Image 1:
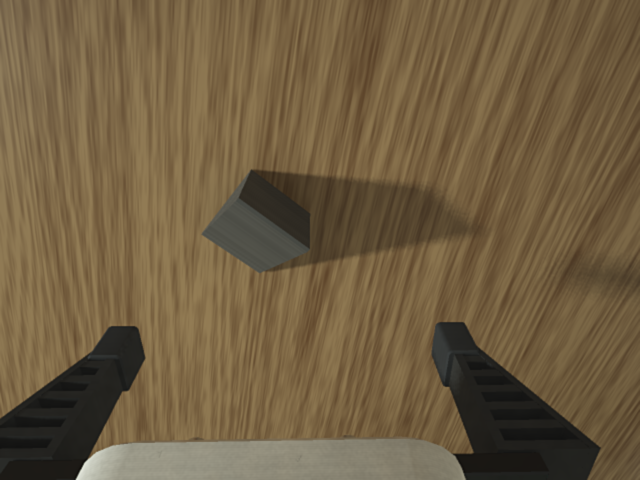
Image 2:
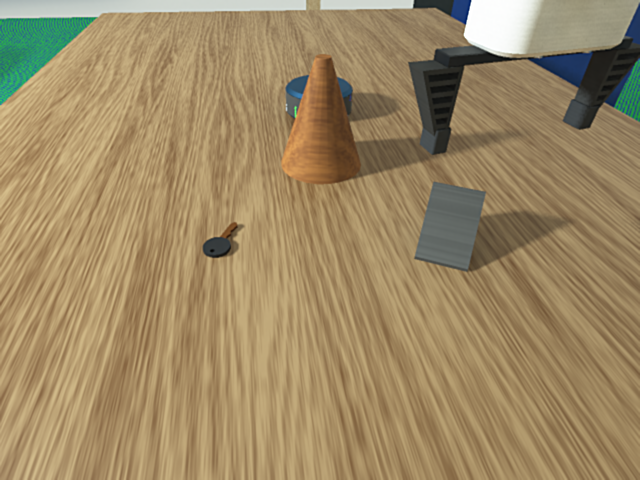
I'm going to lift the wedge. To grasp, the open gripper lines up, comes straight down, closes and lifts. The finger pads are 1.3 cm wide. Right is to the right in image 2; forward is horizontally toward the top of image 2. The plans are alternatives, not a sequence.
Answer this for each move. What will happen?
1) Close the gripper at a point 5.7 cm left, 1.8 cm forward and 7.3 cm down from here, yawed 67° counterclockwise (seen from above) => The fingers miss it, and close on air.
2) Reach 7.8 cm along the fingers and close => It slips out of the fingers as they lift.
